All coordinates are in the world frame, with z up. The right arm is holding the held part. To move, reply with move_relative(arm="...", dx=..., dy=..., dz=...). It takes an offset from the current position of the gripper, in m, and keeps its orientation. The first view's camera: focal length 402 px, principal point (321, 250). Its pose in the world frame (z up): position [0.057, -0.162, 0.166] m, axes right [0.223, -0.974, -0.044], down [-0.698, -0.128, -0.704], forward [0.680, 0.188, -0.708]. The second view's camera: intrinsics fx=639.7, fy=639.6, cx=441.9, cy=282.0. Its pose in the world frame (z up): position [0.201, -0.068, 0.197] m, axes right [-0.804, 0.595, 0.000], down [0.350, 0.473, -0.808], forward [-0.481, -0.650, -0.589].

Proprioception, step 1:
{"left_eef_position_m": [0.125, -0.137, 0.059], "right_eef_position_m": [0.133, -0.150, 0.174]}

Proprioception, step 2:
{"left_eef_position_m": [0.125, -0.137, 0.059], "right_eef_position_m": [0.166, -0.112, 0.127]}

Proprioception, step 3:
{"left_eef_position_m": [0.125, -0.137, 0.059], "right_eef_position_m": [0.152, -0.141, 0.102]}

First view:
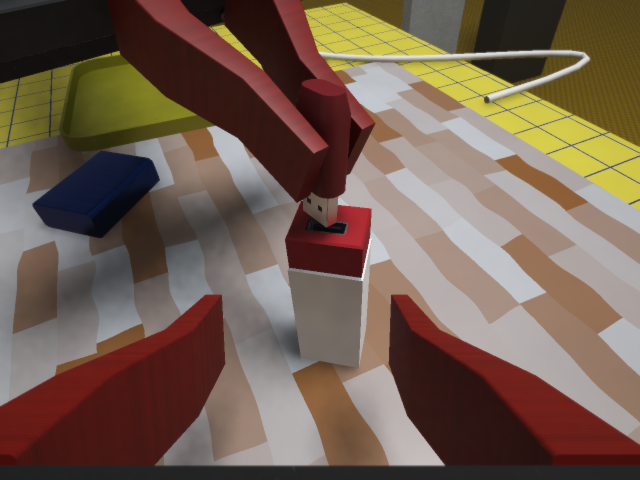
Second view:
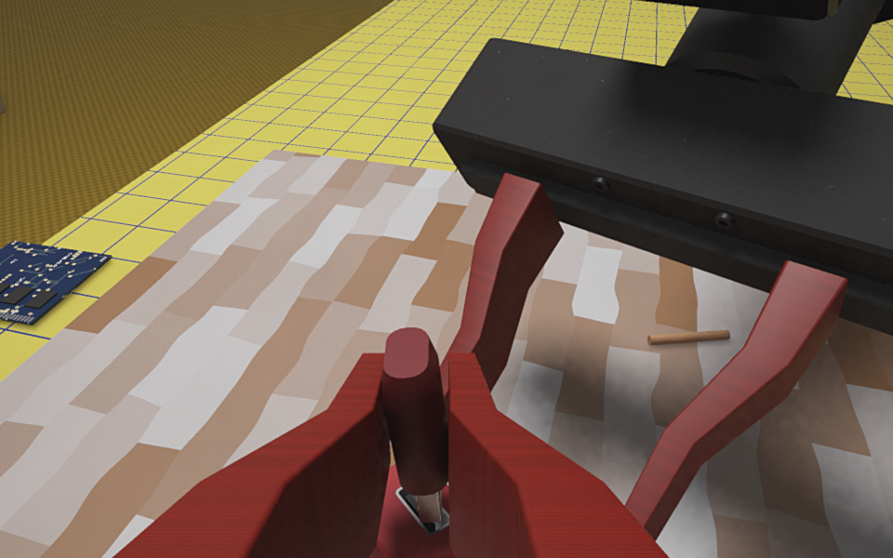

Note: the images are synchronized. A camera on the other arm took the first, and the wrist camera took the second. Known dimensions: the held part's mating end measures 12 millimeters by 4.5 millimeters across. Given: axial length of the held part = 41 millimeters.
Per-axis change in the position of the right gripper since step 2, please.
[-0.014, -0.029, -0.025]
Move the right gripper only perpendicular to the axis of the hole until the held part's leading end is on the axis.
move_relative(arm="right", dx=0.001, dy=-0.002, dz=0.000)
